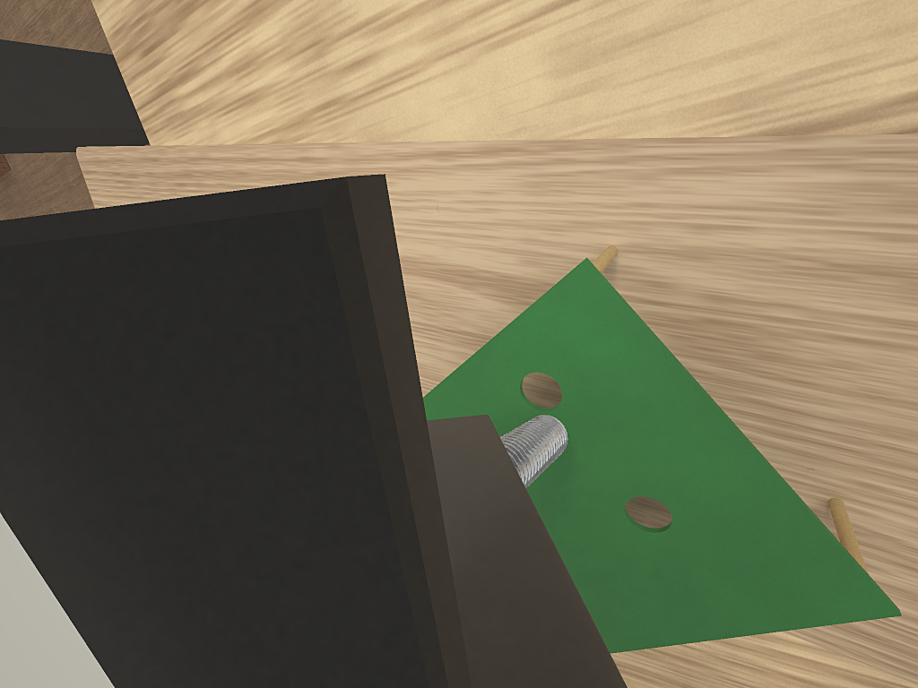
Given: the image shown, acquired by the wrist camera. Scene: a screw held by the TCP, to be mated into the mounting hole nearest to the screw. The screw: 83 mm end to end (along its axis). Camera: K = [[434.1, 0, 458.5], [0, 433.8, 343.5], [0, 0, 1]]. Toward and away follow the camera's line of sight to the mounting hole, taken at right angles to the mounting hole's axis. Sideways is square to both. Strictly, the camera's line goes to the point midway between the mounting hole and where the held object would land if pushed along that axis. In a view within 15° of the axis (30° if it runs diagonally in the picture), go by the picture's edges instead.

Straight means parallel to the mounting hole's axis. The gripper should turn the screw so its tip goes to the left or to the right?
So the tip goes to the left.
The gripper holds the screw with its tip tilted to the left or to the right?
The tip is tilted to the right.
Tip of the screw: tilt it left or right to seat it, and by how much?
Left by 9°
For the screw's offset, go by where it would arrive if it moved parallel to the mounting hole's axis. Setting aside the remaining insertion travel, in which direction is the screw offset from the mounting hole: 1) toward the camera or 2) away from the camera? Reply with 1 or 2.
2
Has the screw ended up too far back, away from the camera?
Yes
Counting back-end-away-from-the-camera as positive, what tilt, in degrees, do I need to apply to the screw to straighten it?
17 degrees
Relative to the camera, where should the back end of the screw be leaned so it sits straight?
Away from the camera
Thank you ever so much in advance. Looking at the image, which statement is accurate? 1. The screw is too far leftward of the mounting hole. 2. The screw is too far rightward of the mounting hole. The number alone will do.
2
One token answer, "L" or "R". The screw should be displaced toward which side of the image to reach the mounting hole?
L
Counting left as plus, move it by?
10 mm
